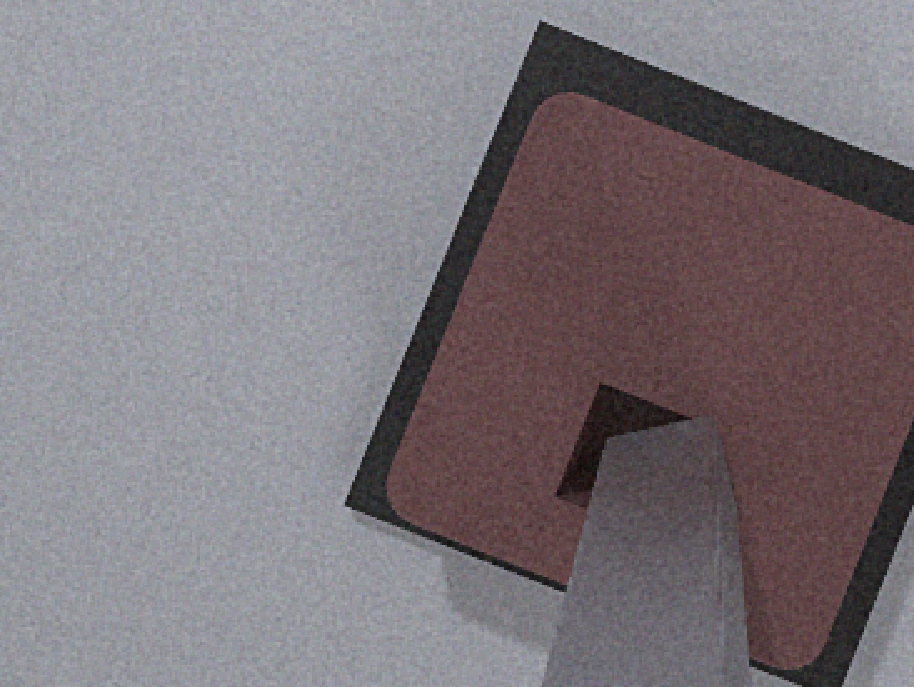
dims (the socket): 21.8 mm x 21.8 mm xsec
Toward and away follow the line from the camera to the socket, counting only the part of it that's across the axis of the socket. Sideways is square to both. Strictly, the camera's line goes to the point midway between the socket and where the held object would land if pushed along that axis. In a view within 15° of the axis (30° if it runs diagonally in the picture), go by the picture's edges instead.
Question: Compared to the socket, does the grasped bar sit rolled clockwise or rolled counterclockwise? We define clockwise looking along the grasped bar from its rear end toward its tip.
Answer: counterclockwise

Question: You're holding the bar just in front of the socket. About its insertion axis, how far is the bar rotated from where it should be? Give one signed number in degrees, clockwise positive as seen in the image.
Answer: -33.7°

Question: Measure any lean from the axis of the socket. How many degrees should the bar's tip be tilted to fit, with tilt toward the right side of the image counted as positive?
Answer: 5.3°

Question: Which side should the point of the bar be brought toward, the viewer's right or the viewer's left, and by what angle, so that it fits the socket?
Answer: The viewer's right, 5.3°

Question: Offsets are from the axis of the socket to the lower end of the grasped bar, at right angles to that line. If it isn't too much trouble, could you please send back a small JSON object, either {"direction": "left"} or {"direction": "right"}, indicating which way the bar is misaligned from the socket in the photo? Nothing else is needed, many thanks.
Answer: {"direction": "right"}

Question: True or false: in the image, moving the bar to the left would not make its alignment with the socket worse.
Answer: True

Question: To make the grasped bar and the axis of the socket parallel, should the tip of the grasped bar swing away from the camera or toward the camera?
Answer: away
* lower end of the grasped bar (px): [671, 480]
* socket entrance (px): [634, 461]
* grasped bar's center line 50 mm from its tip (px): [660, 623]
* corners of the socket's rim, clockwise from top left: [600, 382], [713, 427], [668, 541], [554, 496]
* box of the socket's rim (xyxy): [554, 382, 713, 541]
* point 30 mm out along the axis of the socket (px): [609, 513]
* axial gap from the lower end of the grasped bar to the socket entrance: 3.2 mm
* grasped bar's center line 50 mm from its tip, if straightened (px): [636, 587]
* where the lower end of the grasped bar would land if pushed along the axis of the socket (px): [673, 475]
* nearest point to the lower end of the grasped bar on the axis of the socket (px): [632, 466]
